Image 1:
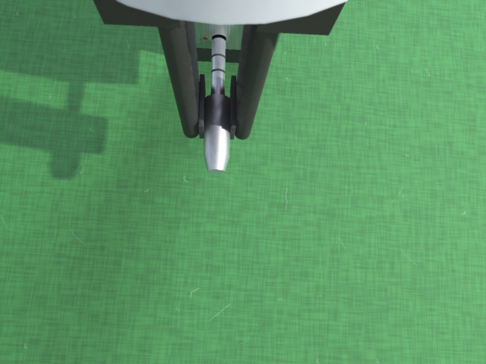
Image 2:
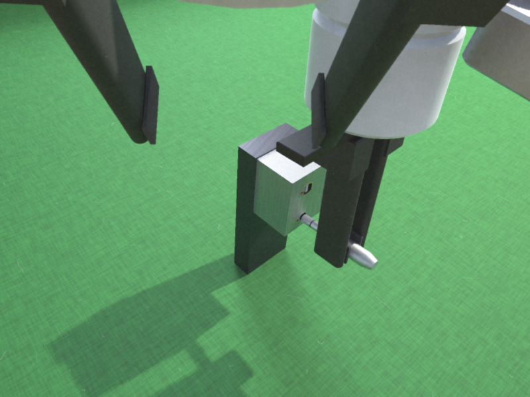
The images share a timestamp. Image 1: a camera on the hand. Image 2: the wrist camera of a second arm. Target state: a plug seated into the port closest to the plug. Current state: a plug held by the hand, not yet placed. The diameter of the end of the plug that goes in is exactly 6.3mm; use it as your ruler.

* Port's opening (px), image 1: (218, 38)
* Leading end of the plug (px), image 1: (218, 40)
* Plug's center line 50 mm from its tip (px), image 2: (358, 254)
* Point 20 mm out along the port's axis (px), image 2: (323, 231)
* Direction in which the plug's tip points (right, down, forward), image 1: [0.00, -0.98, 0.22]
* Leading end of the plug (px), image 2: (302, 217)
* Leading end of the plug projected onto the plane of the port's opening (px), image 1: (218, 39)
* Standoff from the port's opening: 0.3 mm
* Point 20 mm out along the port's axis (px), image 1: (218, 79)
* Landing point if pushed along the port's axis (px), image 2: (302, 217)
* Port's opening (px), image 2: (302, 216)
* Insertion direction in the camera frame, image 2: [-0.70, -0.52, 0.50]
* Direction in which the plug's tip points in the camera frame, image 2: [-0.70, -0.48, 0.53]
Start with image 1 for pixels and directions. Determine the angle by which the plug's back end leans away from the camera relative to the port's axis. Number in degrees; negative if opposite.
-3
